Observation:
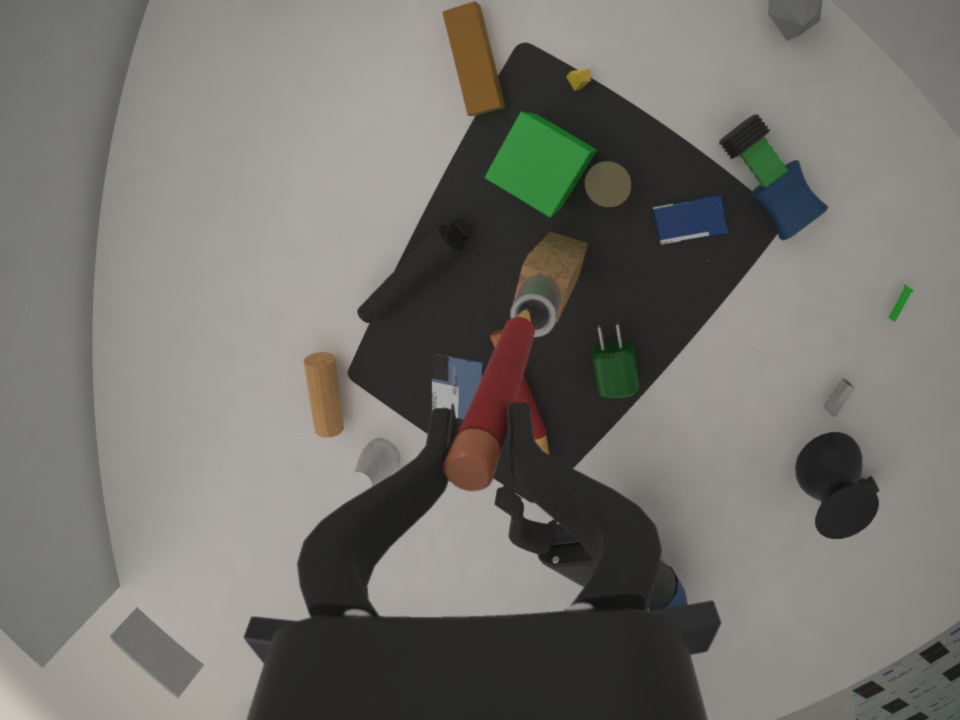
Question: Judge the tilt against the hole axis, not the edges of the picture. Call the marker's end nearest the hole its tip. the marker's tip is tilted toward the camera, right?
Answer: no

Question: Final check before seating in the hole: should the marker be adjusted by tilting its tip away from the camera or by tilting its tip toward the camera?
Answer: It should be adjusted by tilting its tip 2° toward the camera.

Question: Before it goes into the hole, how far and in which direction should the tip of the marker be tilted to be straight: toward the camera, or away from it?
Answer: 2° toward the camera

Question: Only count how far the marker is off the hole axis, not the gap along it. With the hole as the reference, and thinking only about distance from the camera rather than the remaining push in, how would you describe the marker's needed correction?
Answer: Further from the camera

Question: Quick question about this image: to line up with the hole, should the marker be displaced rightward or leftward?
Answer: It should be displaced rightward.
